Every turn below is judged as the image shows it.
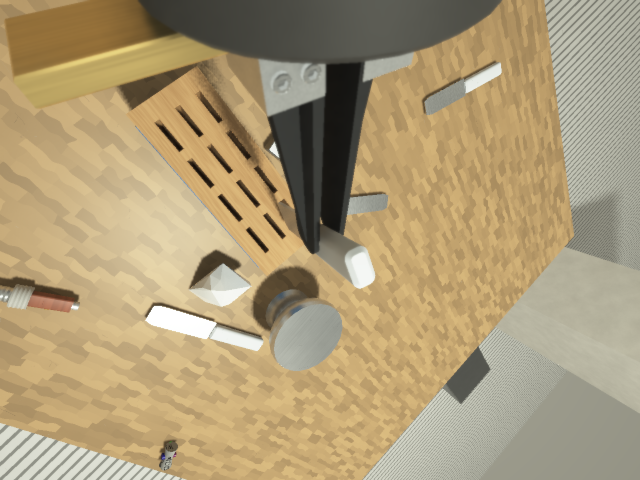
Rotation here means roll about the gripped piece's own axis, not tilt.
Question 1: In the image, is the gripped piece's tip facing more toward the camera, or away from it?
away
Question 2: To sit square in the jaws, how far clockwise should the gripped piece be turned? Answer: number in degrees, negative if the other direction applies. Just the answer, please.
0
